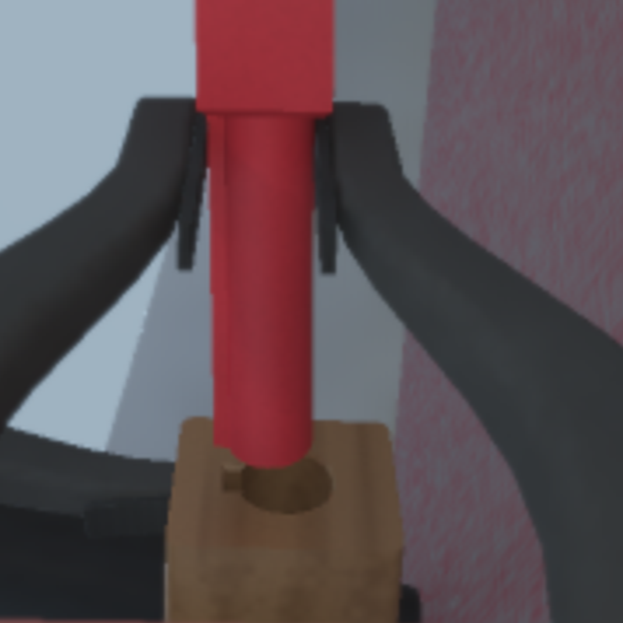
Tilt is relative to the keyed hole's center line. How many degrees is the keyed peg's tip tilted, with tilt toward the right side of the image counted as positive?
2°

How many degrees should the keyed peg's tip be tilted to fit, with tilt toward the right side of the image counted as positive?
-2°

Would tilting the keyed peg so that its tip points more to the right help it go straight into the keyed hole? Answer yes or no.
no

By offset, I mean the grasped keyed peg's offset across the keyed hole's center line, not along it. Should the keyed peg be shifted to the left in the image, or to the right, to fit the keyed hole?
It should be shifted to the right.

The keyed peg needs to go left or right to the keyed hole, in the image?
Right

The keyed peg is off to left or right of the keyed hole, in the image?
Left
